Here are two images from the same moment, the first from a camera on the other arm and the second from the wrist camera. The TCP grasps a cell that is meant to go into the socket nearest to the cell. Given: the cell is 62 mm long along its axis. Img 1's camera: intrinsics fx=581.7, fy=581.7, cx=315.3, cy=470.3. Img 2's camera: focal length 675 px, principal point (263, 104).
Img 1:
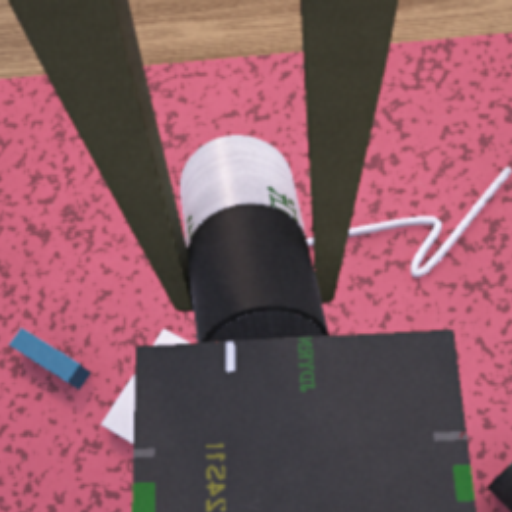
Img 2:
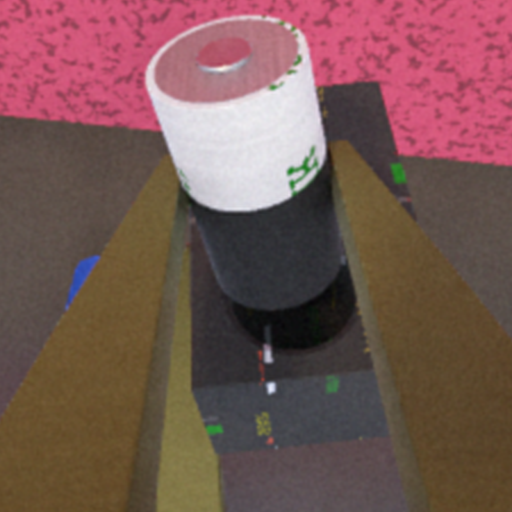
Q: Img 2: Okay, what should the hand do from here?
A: Tilt the cell's back end 7.7° right and 11.6° toward the camera, pivoting on its tip. Move the cell 3.3 mm right and 3.1 mm toward the camera. Then push it straight in.
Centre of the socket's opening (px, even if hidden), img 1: (279, 384)
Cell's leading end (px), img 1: (265, 353)
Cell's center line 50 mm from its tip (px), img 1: (241, 214)
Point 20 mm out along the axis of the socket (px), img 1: (275, 309)
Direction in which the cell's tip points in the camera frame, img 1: [0.17, 0.88, -0.43]
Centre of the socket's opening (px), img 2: (292, 284)
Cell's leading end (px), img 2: (278, 255)
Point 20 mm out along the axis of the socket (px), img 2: (291, 245)
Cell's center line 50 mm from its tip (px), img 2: (236, 100)
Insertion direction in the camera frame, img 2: [0.05, 0.66, 0.75]
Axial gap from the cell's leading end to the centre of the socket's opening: 9.9 mm
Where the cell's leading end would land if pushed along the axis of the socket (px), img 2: (279, 273)
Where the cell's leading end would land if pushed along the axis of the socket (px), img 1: (267, 390)
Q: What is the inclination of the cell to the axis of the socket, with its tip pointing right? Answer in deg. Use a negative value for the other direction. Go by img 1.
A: 6.3
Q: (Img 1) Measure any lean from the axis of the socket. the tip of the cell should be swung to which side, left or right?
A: left
